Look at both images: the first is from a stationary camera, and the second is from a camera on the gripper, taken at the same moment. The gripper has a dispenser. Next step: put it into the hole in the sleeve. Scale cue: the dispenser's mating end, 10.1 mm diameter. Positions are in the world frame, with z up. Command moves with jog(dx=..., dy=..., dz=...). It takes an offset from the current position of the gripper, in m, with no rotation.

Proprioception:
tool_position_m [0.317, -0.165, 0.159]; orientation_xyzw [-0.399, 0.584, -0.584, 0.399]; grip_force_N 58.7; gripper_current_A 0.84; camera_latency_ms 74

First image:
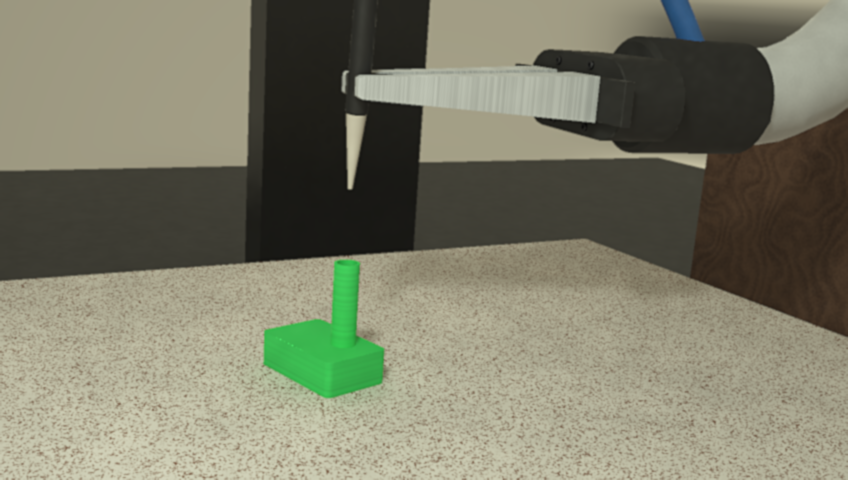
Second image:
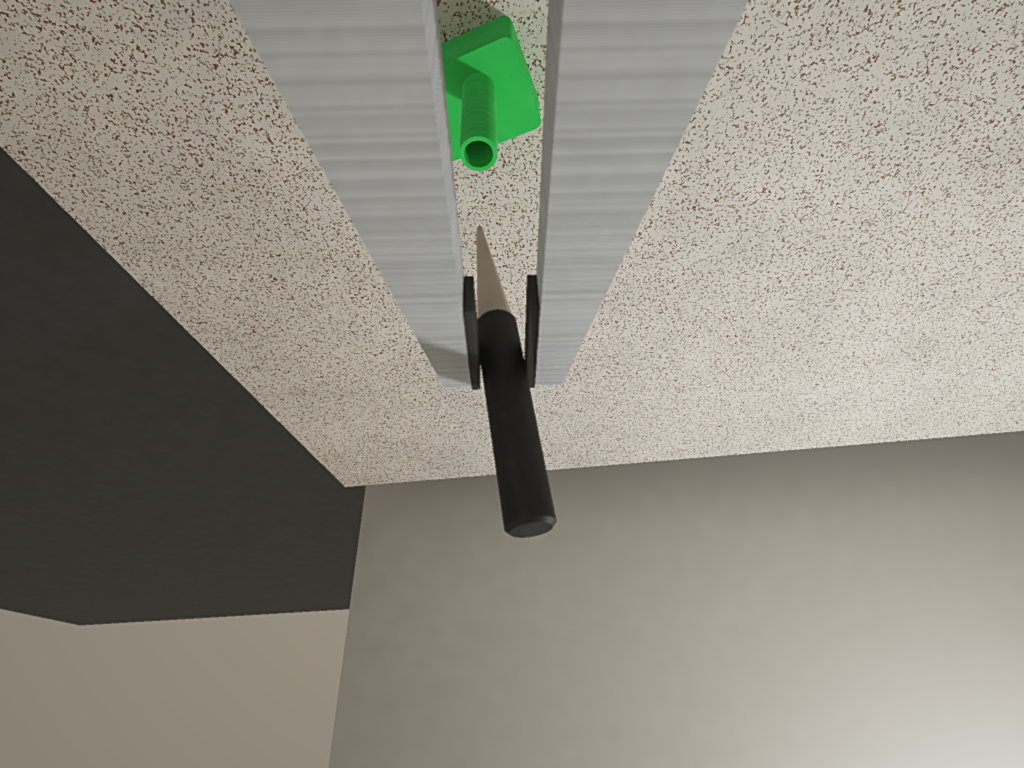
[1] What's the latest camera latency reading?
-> 74 ms
